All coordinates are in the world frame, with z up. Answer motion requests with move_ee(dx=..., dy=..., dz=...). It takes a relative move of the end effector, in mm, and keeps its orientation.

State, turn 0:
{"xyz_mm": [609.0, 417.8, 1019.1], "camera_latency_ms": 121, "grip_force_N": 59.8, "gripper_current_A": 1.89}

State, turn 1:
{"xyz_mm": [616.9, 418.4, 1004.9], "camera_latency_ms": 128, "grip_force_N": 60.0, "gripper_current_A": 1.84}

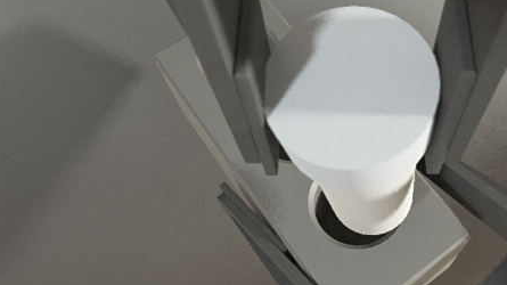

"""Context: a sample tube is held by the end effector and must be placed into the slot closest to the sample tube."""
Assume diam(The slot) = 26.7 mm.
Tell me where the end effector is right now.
[616.9, 418.4, 1004.9]
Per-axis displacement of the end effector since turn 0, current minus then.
[7.9, 0.6, -14.2]
